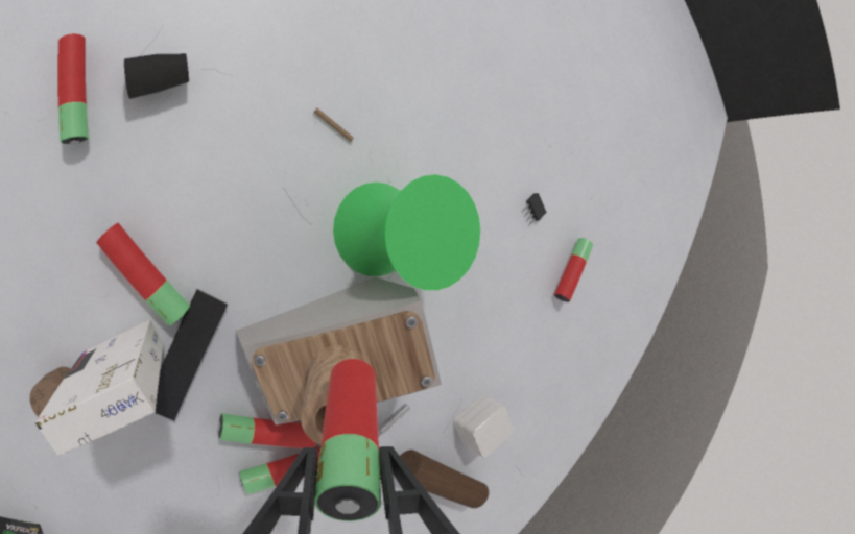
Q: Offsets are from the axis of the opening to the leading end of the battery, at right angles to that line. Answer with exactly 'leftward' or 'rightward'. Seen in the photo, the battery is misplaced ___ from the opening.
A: rightward
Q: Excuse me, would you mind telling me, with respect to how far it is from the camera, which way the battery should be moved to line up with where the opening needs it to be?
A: Farther from the camera
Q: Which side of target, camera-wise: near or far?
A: Near.
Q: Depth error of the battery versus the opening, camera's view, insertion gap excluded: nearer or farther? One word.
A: nearer
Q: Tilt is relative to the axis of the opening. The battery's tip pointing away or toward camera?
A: toward
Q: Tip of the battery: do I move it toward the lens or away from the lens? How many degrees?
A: Away from the lens, 5°
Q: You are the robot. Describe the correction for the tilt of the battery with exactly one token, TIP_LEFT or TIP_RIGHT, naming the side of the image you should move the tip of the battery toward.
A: TIP_LEFT
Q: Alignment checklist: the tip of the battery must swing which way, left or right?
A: left
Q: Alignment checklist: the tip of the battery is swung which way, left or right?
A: right
